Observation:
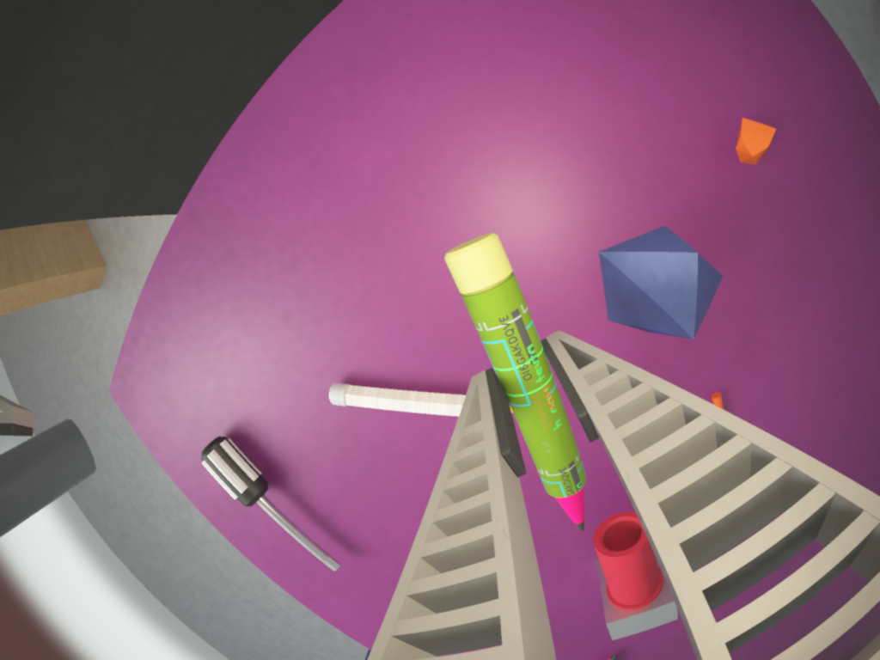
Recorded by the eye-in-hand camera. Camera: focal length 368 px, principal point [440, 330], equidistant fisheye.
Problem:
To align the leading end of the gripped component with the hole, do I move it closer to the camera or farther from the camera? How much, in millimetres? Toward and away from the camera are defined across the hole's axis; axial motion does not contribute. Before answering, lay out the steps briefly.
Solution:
Leading end at [582, 529], hole at [621, 533]
Gap along the axis ≈ 23.3 mm
Pushed straight in, it lands at [594, 562]
Its miss has a component of 17.2 px closer to the camera
Scale that way ≈ 1.61 px/mm
Offset = 17.2 / 1.61 = 10.7 mm
Final answer: 10.7 mm farther
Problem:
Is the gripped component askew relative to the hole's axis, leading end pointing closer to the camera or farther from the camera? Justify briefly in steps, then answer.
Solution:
If it were straight, the gripped component would be seen about 44° from end-on
It's seen about 37° from end-on
Its tail end leans 44 - 37 = 7° closer to the camera, so its leading end points farther from the camera
Final answer: Farther
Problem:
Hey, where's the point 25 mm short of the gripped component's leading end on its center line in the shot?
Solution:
[569, 491]
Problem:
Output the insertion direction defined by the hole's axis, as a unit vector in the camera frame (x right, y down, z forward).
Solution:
[0.43, 0.89, 0.15]
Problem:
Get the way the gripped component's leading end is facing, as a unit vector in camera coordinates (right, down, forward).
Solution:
[0.42, 0.87, 0.27]
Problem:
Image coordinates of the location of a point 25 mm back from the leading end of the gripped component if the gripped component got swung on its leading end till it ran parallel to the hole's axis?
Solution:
[565, 487]
